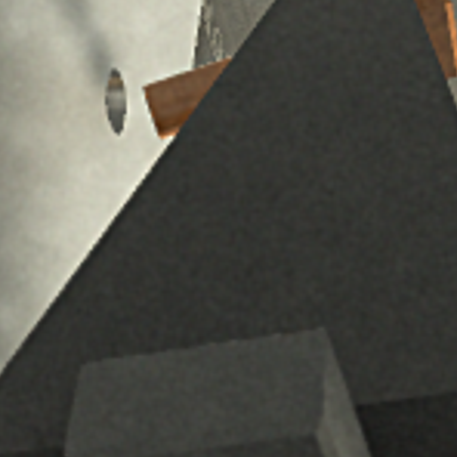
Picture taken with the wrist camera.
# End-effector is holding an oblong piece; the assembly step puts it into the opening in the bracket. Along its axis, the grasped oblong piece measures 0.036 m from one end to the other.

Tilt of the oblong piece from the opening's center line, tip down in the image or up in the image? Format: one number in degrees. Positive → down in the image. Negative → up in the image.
9
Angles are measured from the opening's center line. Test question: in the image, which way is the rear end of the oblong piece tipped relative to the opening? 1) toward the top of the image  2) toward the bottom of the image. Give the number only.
1
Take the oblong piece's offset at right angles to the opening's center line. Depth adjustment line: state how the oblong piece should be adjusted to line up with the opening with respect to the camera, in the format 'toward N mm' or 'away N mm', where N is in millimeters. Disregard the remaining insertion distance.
toward 2.8 mm
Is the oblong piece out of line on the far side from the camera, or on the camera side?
On the far side from the camera, 2.8 mm.
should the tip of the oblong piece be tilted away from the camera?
yes
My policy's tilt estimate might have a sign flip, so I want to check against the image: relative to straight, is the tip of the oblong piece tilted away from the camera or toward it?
The tip is tilted toward the camera.
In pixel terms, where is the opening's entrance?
(116, 101)
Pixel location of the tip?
(150, 113)
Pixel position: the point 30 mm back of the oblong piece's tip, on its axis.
(395, 29)
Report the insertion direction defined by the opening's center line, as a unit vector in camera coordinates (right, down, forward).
[-0.98, 0.17, 0.13]
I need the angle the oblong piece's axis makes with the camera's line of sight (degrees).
89°
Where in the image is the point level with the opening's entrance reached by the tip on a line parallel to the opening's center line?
(126, 117)
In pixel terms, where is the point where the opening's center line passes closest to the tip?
(140, 97)
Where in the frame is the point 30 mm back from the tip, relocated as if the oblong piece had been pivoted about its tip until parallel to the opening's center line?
(408, 69)
